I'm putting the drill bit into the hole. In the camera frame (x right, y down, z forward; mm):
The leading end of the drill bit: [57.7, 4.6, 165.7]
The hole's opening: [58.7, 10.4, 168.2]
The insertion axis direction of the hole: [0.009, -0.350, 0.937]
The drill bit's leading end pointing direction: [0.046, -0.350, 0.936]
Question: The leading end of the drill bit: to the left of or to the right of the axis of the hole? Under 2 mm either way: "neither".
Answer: neither
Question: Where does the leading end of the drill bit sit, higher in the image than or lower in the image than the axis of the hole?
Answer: higher
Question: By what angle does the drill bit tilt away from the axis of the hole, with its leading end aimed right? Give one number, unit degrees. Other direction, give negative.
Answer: 2
